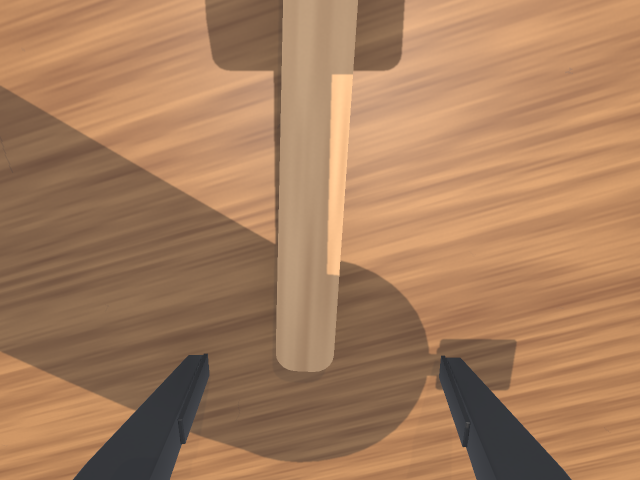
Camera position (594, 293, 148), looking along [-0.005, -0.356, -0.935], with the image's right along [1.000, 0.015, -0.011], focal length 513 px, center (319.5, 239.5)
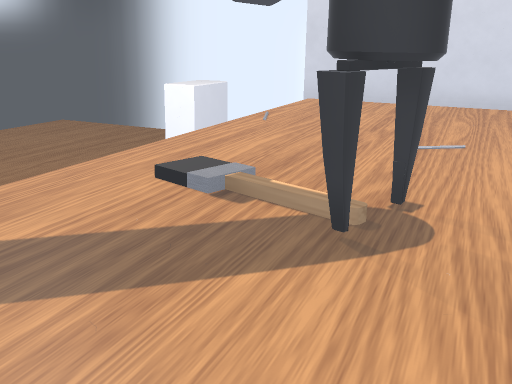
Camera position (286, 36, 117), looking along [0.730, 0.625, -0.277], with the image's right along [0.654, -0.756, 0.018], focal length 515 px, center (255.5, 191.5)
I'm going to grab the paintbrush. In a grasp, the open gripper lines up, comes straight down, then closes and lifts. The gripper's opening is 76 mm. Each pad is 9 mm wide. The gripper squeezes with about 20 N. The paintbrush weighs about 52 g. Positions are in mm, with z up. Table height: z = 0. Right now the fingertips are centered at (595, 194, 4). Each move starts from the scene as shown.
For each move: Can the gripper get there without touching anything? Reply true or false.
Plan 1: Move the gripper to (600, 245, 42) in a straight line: true
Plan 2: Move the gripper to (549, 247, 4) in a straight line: false
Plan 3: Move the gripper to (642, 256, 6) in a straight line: false
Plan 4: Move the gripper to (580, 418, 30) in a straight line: true
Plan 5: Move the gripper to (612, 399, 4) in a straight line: false
